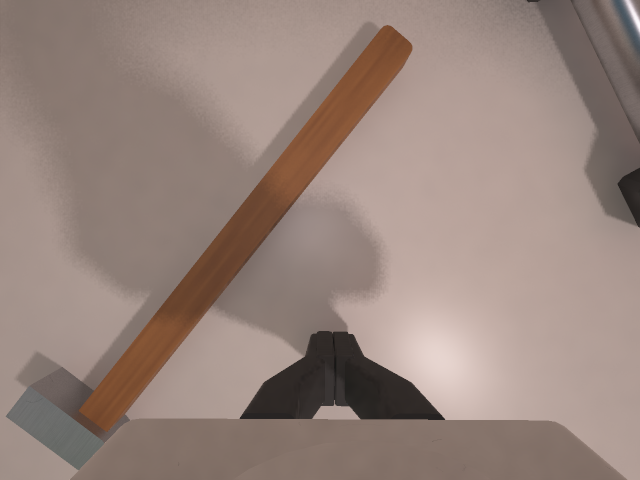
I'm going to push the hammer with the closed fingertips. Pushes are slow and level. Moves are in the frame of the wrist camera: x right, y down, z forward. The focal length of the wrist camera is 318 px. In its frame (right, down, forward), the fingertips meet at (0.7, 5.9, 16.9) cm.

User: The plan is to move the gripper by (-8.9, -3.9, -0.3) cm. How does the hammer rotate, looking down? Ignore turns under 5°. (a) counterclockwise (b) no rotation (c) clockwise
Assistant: a

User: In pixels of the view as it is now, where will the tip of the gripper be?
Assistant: (162, 279)

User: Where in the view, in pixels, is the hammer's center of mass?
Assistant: (110, 394)

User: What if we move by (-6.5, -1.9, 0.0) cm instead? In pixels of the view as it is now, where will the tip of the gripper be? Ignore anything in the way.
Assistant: (209, 316)
